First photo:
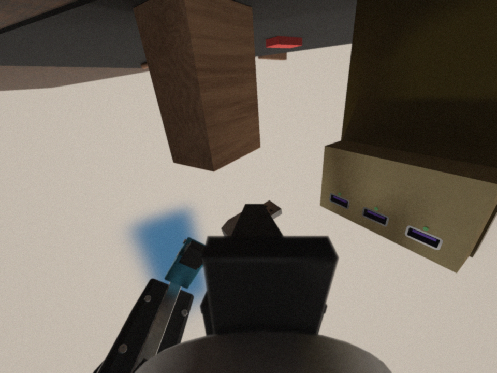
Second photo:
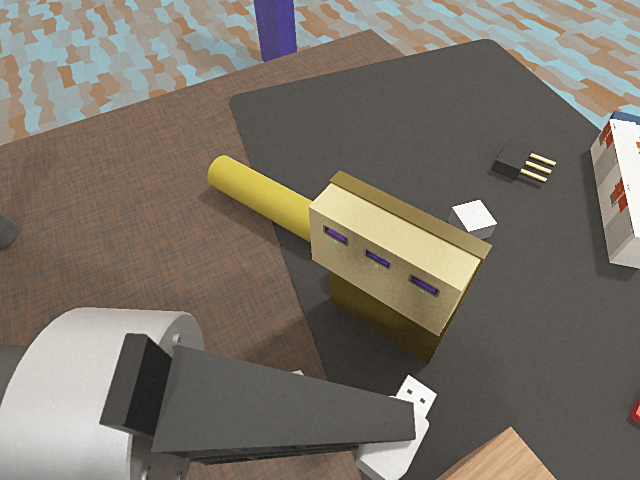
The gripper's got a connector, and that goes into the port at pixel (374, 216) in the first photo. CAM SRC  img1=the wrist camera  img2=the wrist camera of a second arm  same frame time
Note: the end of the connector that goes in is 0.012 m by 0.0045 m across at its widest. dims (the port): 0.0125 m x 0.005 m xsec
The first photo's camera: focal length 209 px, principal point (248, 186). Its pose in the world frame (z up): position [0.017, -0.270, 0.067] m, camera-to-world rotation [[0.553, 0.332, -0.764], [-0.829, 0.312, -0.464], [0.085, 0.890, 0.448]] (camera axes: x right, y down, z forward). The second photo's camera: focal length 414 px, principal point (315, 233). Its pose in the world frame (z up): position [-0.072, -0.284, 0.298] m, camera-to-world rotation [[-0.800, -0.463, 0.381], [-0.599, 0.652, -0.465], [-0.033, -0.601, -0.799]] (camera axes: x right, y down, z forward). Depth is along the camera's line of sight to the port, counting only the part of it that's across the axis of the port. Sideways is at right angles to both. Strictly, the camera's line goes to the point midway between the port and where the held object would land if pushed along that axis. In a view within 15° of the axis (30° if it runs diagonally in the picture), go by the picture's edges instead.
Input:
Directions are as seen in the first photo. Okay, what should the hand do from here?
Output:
Swing the connector's back end 6 degrees toward the top of the picture and 8 degrees toward the viewer, pivoting on its tip. Twist it 4 degrees anticlockwise, as seen from its back end. Shift the connector 33 mm toward the bottom of the picture and 27 mm toward the viewer. Then slide it straight in.
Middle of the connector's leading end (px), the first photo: (275, 206)
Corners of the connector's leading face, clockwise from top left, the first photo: (269, 199), (281, 208), (282, 213), (270, 204)
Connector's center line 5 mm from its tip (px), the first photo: (269, 210)
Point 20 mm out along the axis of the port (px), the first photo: (353, 230)
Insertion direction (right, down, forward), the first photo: [0.83, -0.31, 0.46]
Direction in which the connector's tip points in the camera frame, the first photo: [0.82, -0.45, 0.36]
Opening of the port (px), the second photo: (377, 259)
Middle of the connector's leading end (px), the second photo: (420, 386)
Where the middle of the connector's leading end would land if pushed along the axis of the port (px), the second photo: (464, 311)
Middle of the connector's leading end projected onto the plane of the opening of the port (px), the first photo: (315, 188)
